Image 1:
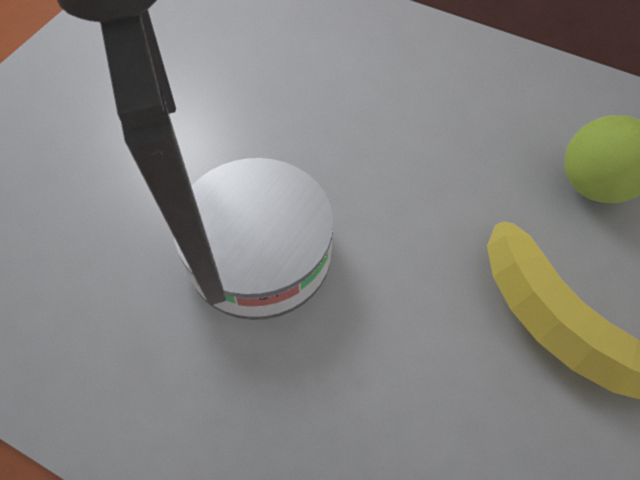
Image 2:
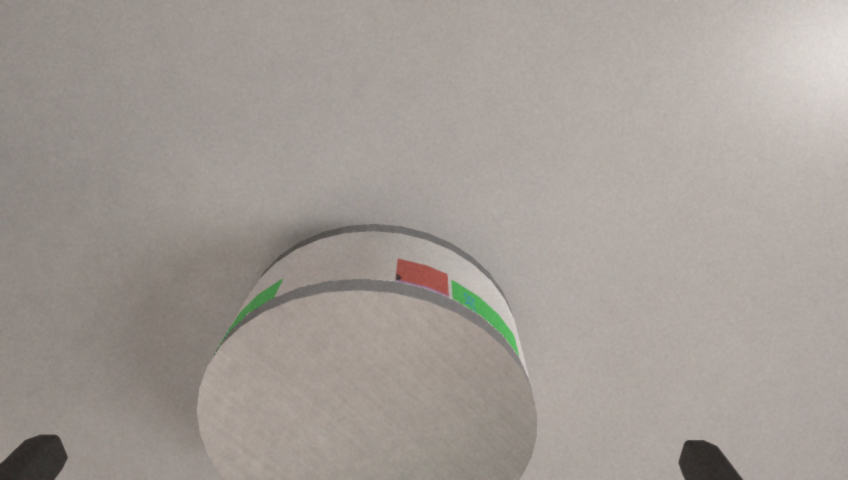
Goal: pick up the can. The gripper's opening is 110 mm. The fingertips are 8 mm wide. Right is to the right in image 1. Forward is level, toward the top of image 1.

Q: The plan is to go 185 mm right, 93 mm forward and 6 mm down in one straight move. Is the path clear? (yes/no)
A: yes
